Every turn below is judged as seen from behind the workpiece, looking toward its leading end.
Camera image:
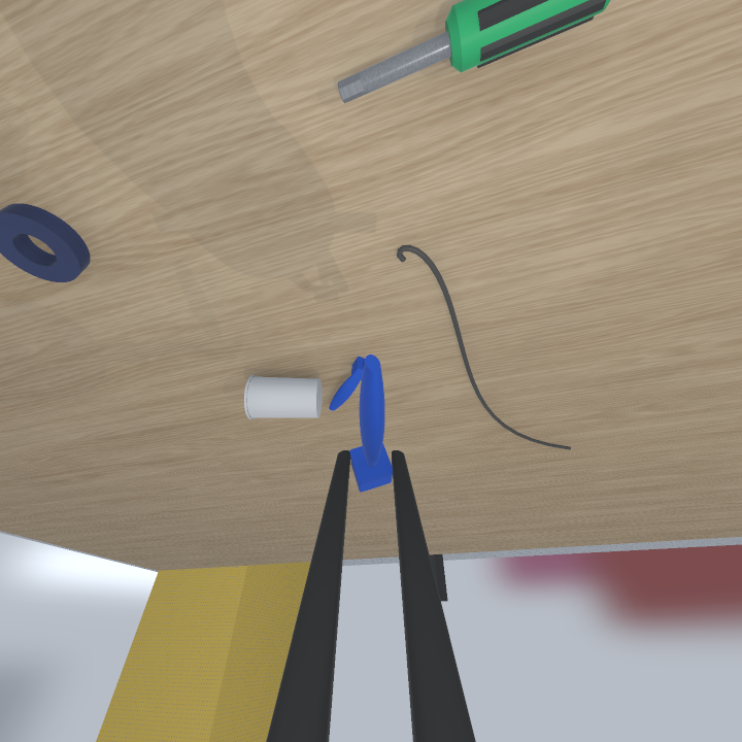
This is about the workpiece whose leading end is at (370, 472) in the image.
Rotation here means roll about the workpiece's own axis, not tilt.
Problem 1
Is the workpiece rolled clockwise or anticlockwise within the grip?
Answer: anticlockwise
